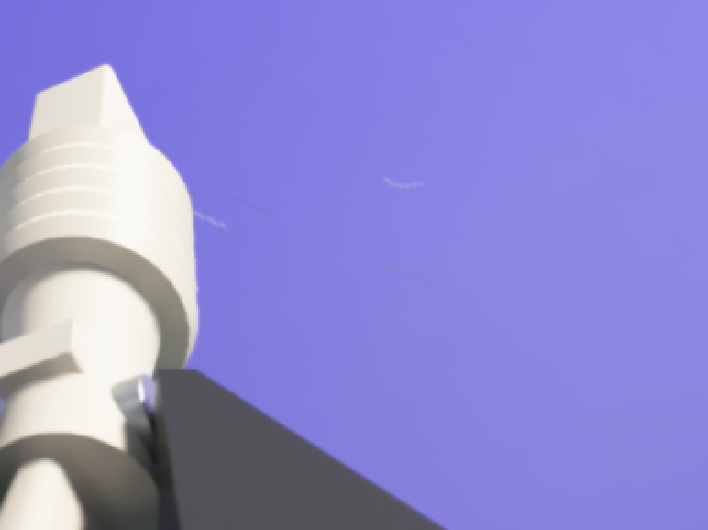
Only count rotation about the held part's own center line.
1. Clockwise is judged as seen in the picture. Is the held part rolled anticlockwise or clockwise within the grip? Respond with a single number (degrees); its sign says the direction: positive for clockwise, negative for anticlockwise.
-26

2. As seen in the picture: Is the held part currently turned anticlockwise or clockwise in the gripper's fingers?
anticlockwise
